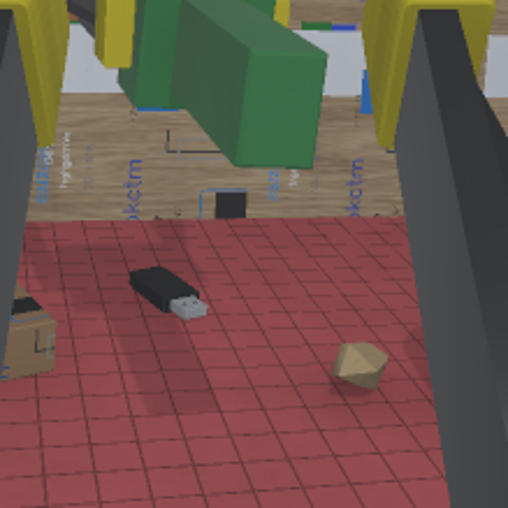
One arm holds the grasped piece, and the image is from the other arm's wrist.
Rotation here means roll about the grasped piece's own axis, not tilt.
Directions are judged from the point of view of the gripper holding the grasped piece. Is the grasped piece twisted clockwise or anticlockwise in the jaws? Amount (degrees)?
3° anticlockwise
